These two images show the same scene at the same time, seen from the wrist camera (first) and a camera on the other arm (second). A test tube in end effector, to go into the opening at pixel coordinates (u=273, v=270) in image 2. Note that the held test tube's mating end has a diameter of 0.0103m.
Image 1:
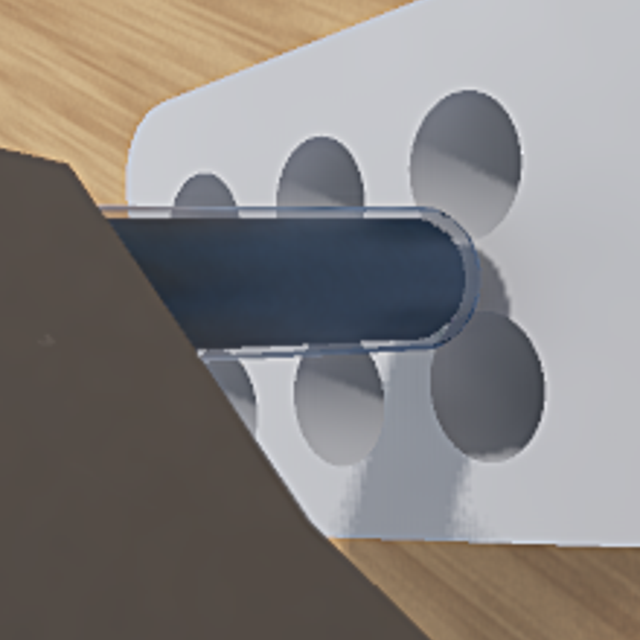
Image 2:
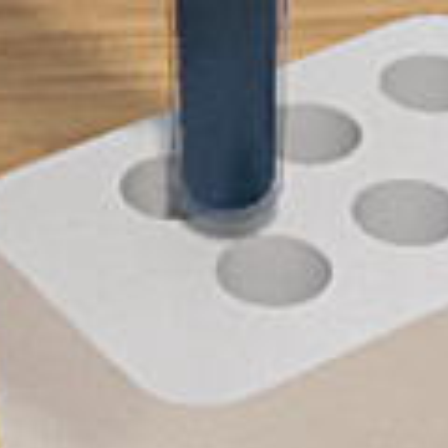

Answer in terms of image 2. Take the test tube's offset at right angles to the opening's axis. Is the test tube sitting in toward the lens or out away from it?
out

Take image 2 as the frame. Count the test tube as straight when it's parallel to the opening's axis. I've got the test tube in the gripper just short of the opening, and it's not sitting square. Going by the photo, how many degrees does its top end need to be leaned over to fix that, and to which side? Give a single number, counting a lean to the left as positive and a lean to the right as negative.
-2°
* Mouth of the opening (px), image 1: [463, 166]
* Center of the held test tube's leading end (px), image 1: [430, 278]
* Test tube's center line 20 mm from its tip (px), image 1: [211, 283]
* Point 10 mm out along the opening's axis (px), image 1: [355, 167]
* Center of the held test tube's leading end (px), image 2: [229, 191]
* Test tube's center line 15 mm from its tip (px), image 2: [226, 40]
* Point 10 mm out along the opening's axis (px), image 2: [278, 173]
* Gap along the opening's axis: 3.6 mm
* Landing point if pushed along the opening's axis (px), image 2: [228, 225]
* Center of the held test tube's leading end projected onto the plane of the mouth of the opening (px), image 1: [468, 277]

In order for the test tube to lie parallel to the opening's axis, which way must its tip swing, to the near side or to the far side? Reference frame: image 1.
Near side

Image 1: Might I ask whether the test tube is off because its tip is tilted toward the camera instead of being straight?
No
